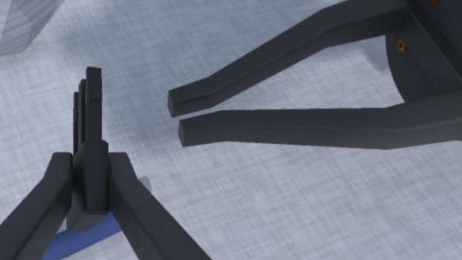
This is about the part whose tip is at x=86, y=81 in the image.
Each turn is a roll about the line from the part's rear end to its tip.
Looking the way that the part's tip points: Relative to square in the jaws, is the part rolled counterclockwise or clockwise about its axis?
Clockwise
